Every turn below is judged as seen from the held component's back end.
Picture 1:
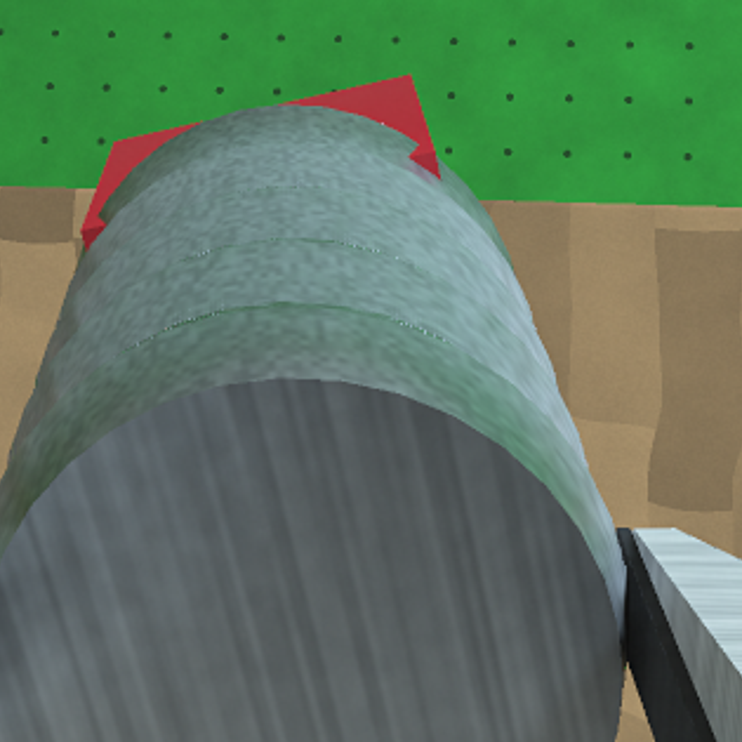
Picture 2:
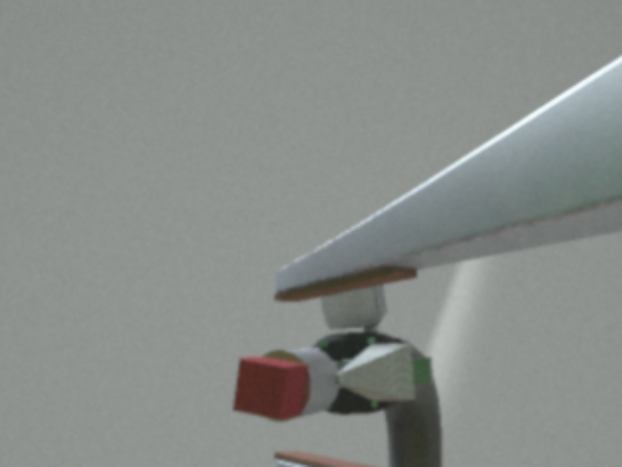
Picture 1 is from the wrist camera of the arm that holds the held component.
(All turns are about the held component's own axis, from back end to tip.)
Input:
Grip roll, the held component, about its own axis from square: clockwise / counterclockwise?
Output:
counterclockwise
